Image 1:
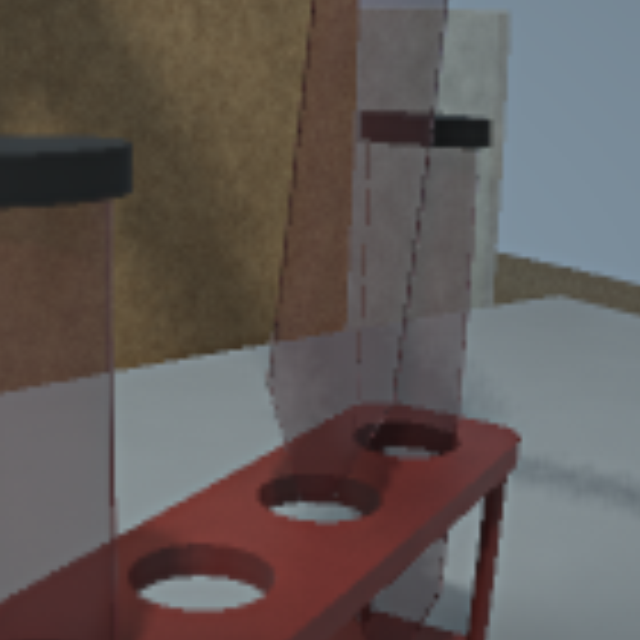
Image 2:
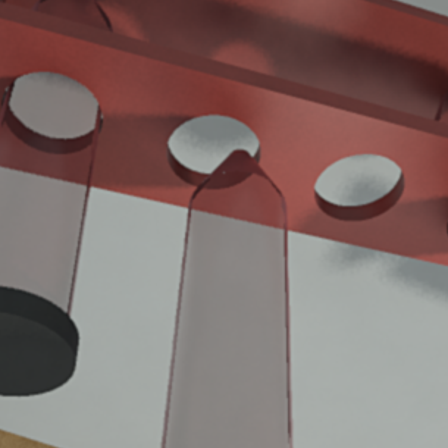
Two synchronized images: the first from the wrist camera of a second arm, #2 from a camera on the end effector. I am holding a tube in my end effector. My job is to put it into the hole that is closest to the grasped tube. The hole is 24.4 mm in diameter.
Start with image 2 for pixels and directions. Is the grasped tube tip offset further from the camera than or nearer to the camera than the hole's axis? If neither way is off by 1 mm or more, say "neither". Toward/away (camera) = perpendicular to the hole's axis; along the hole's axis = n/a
neither
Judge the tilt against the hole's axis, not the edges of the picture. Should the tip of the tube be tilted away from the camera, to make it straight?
No
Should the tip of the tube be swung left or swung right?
It should be swung left.
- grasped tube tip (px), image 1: (315, 499)
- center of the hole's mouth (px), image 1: (319, 496)
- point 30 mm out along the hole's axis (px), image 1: (327, 345)
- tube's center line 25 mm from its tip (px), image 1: (333, 370)
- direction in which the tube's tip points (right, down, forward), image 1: [-0.11, 0.94, 0.32]
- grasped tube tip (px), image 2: (239, 158)
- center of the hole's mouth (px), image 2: (213, 154)
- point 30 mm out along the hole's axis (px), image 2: (213, 238)
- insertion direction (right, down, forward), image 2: [0.00, -0.79, 0.61]
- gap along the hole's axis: 2.1 mm
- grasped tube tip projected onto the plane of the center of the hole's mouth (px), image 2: (239, 153)
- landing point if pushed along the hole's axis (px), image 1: (315, 509)
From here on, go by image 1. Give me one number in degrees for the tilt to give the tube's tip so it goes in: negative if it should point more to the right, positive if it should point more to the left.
-5°
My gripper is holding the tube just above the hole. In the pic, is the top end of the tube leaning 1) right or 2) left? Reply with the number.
1
